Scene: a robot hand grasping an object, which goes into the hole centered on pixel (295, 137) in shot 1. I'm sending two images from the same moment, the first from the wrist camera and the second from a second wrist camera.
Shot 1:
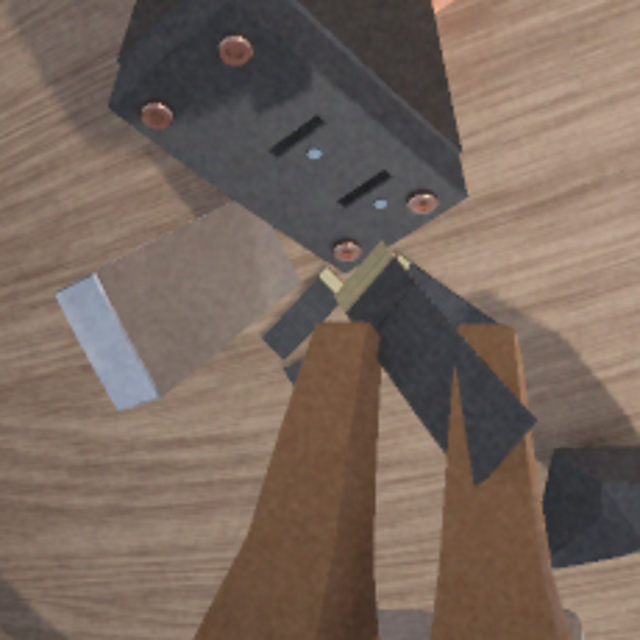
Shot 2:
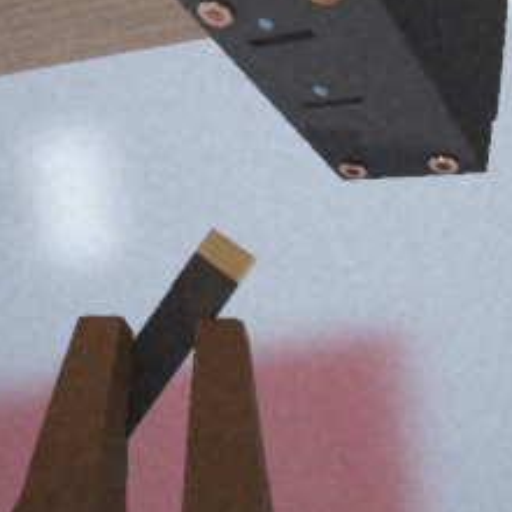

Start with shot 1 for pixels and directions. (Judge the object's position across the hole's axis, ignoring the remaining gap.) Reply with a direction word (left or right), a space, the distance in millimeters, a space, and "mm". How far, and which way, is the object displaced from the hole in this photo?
right 7.9 mm
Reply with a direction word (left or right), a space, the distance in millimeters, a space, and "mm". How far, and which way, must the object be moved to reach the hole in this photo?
left 7.9 mm
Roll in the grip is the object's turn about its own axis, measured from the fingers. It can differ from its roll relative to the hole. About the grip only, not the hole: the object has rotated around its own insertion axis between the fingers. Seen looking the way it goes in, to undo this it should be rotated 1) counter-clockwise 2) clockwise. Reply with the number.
2
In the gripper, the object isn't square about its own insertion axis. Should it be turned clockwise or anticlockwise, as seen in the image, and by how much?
clockwise, 35°
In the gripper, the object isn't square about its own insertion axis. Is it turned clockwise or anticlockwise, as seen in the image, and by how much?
anticlockwise, 35°
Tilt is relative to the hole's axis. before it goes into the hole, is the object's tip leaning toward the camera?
no
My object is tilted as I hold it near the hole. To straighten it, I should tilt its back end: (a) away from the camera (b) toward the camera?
a
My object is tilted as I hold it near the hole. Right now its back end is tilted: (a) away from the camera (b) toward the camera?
b
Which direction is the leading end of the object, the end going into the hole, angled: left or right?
left
